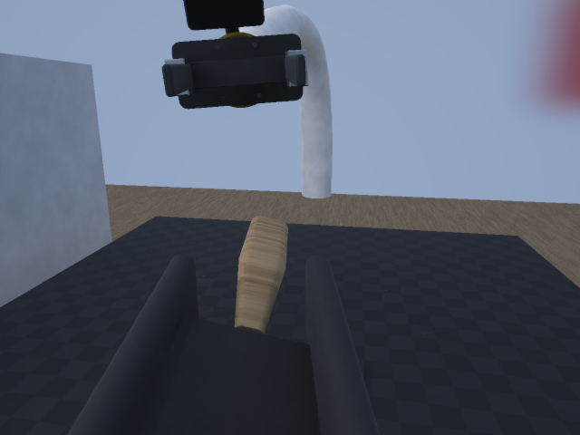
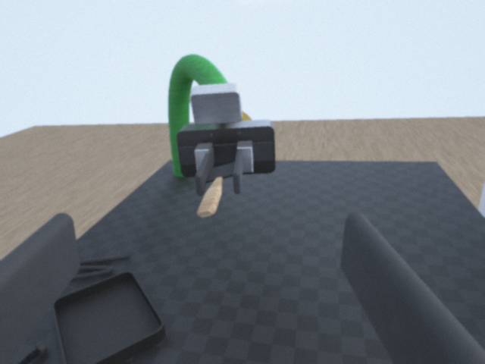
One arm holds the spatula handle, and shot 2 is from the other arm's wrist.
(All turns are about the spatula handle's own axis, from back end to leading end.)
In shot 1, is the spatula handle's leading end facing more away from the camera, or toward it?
Away
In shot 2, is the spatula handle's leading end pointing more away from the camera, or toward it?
Toward
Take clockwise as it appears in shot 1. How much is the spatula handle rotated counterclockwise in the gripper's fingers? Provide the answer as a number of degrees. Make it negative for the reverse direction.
-13
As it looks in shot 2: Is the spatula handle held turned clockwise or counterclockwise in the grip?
Counterclockwise
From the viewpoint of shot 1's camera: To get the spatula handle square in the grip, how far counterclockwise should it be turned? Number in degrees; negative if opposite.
13
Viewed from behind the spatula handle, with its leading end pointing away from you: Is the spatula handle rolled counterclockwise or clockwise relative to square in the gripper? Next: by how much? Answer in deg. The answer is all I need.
13 degrees clockwise
